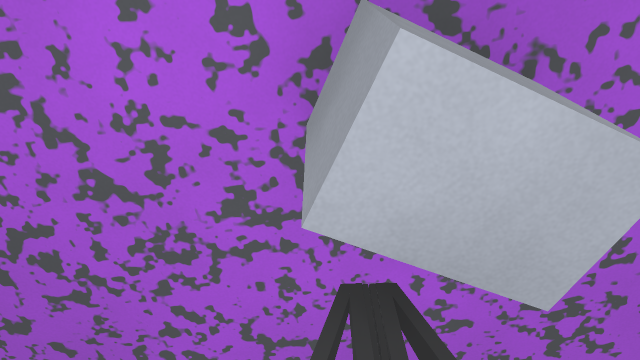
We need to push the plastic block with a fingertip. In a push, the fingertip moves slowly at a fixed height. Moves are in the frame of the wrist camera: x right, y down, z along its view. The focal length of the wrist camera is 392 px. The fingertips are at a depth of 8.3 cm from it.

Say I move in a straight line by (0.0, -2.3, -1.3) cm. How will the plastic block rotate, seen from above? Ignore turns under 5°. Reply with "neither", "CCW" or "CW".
CW
